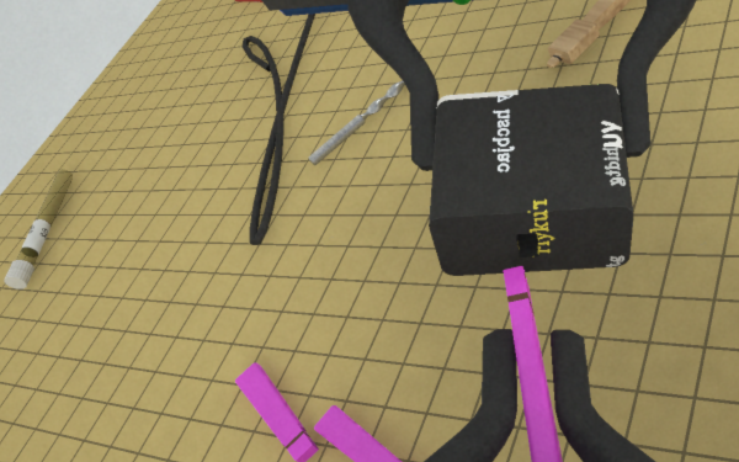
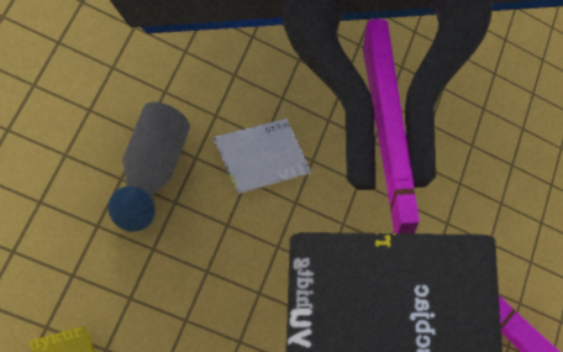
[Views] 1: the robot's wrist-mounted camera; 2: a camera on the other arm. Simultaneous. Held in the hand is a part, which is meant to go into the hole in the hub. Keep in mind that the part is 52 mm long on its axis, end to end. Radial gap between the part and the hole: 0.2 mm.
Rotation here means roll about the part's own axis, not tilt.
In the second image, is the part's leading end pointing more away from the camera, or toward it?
toward

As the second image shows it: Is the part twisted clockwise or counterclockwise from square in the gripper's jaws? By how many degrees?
12.4° clockwise

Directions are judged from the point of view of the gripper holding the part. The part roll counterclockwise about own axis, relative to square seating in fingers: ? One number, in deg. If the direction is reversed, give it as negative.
12.4

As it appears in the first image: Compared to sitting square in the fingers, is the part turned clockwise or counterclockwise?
counterclockwise
